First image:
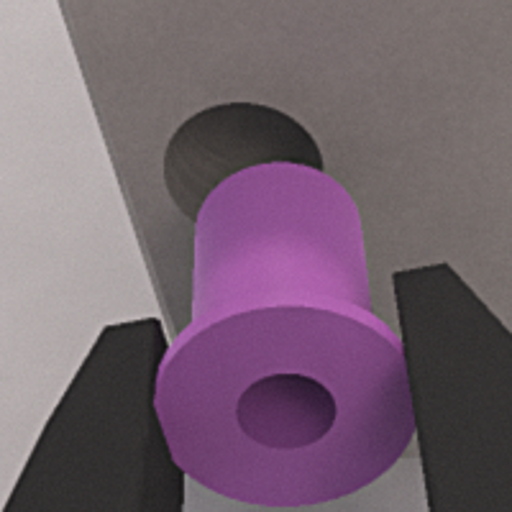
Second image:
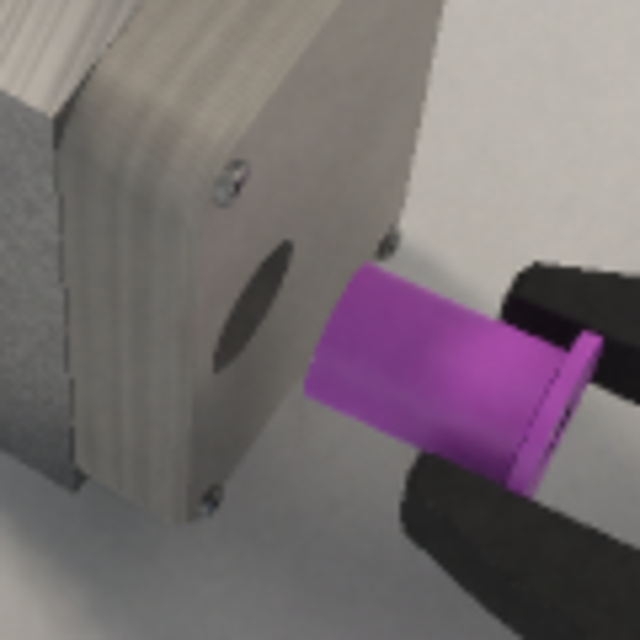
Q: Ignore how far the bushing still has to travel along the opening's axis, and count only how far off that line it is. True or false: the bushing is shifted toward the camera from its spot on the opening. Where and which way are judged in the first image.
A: False
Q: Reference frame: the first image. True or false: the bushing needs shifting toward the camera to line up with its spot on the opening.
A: True
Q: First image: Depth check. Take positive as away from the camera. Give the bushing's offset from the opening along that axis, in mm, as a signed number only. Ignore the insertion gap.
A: +0.9
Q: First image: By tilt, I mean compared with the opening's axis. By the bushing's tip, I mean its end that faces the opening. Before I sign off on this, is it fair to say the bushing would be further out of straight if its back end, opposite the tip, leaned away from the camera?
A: No
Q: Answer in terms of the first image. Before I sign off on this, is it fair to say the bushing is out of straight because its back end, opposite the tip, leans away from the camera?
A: No
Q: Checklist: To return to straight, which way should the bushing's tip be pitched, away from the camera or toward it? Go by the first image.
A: The tip should be pitched 2° toward the camera.
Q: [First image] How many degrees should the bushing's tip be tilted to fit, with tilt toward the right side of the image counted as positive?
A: 4°
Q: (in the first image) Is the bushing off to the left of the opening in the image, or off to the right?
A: It's off to the right.
